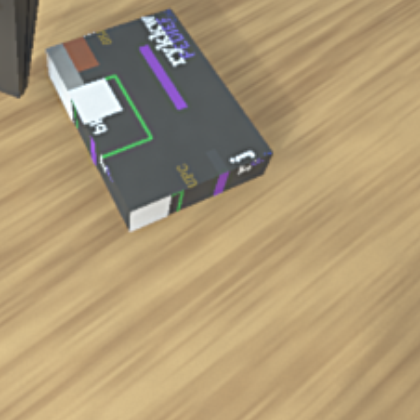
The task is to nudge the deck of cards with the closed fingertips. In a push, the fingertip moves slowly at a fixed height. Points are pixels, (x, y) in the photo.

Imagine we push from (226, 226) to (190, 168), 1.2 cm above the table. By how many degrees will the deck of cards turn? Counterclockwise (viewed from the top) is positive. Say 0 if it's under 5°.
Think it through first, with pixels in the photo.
In the photo, it goes mostly up.
The center of mass is at (151, 110).
The push's line passes through the center of mass.
Pushing up, through the center of mass, slides it with almost no turn.
Answer: 0
